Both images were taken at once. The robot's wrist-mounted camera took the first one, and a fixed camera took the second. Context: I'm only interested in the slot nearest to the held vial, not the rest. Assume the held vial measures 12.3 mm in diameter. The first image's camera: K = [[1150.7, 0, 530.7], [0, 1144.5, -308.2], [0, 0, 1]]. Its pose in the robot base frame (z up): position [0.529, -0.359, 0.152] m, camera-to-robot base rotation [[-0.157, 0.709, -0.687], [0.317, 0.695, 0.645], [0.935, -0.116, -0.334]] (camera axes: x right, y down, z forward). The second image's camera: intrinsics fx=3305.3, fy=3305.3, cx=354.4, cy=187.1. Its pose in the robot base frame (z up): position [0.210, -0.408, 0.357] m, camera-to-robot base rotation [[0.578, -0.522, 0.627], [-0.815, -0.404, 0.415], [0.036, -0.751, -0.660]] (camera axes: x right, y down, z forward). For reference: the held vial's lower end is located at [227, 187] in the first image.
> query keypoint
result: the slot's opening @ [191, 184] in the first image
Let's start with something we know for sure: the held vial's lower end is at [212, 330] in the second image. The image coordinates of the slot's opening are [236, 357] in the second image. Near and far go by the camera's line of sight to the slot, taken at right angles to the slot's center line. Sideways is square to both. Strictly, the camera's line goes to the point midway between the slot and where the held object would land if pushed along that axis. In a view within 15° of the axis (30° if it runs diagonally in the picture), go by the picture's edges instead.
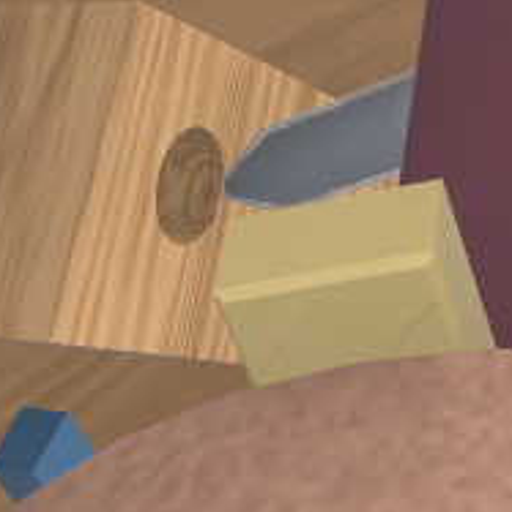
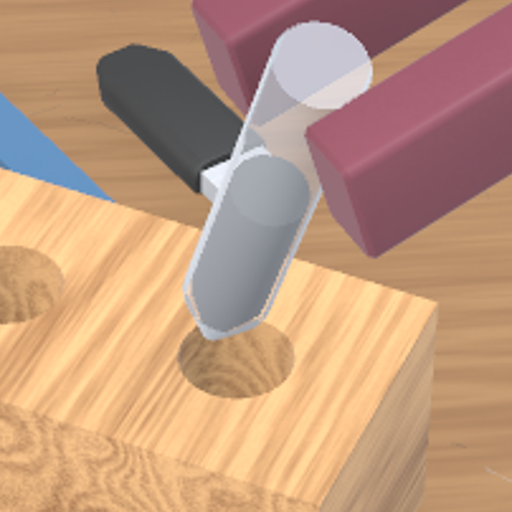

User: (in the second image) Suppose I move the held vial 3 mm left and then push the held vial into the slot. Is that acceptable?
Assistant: No. That move goes the wrong way. Swing the held vial's rear end 11° left and 18° away from the camera, pivoting on its tip. Shift the held vial 3 mm right. Then slide it straight in.
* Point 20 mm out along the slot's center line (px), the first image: [309, 188]
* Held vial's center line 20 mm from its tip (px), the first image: [323, 152]
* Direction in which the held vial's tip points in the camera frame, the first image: [-0.79, 0.44, 0.43]
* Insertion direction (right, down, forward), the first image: [-0.94, 0.12, 0.33]
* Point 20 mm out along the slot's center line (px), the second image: [238, 249]
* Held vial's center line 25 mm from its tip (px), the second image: [248, 242]
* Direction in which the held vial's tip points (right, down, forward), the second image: [-0.23, 0.50, 0.84]
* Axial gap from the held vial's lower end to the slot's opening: 4 mm
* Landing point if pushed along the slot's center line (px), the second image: [212, 351]
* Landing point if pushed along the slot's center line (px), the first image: [205, 187]
